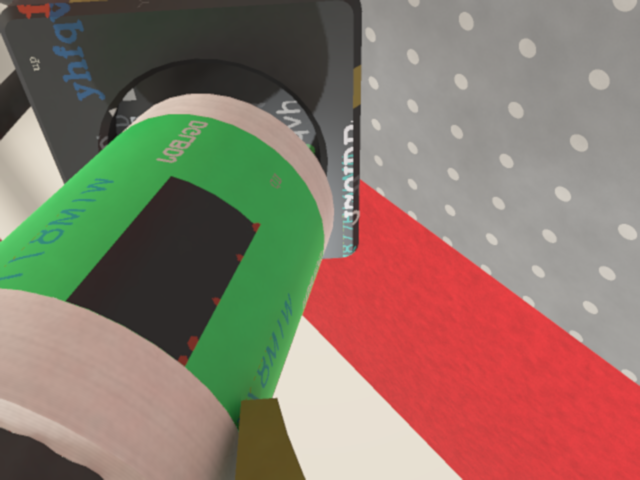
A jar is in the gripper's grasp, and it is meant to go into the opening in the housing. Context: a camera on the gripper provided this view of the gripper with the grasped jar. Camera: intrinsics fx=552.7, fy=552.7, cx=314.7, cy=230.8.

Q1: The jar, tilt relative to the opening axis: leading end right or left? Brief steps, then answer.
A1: Leading end at [227, 195]
50 mm back along its center line: [132, 340]
If it were straight, that would be at [208, 356]
The difference has a component of 78.0 px left
At about 5.47 px/mm, that's 78.0 / 5.47 = 14.3 mm
Its tail end leans asin(14.3 / 50) = 17° that way, so its leading end points right
So: Right
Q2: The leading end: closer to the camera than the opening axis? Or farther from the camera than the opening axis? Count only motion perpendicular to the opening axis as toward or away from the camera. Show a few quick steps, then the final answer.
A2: Leading end at [227, 195], opening at [215, 166]
Gap along the axis ≈ 18.9 mm
Pushed straight in, it lands at [232, 154]
Its miss has a component of 14.9 px closer to the camera
Scale that way ≈ 2.92 px/mm
Offset = 14.9 / 2.92 = 5.1 mm
So: Closer
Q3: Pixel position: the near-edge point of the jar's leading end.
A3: [241, 104]
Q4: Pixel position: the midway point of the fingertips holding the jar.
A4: [55, 431]
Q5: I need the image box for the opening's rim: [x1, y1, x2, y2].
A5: [106, 66, 320, 244]
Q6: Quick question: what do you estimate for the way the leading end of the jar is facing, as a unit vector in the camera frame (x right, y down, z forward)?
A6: [0.24, -0.59, 0.77]
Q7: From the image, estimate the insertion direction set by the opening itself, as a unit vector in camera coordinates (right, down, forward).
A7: [-0.05, -0.66, 0.75]
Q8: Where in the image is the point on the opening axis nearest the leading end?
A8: [209, 207]
